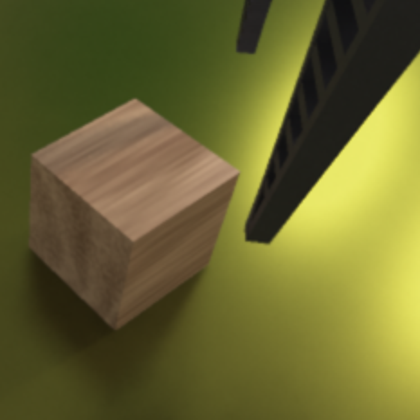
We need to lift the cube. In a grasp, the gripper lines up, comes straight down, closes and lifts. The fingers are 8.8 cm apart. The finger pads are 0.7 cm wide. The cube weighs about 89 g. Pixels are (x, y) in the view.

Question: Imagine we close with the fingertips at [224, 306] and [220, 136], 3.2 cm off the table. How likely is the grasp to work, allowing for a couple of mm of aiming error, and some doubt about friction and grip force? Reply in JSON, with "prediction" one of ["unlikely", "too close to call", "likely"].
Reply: {"prediction": "unlikely"}
